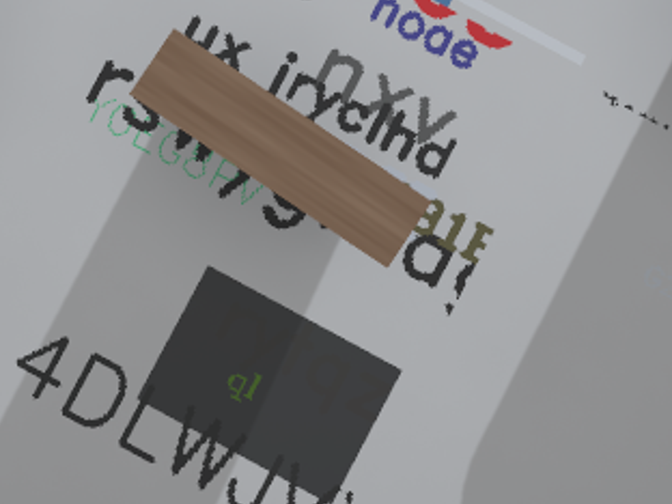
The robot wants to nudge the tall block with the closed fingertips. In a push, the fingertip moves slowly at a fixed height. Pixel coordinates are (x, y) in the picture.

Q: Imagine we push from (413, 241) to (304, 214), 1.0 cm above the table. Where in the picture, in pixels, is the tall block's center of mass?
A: (271, 147)

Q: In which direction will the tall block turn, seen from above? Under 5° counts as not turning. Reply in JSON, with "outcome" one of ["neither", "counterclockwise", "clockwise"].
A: {"outcome": "clockwise"}
